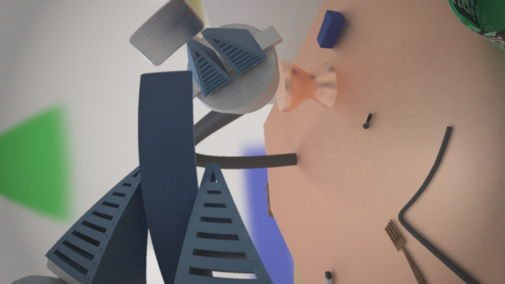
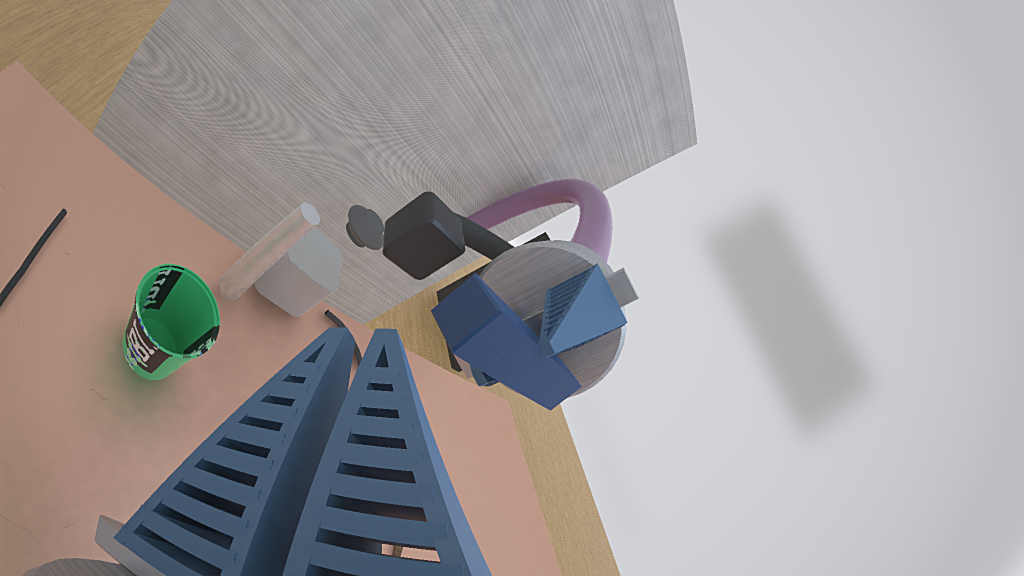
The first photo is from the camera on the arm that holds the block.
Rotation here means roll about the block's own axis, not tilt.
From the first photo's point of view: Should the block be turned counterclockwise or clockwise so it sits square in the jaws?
Counterclockwise
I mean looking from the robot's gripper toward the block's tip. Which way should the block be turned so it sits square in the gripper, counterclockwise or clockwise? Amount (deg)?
Counterclockwise, 18 degrees
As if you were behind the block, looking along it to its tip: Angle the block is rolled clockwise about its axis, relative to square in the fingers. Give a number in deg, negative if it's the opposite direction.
18
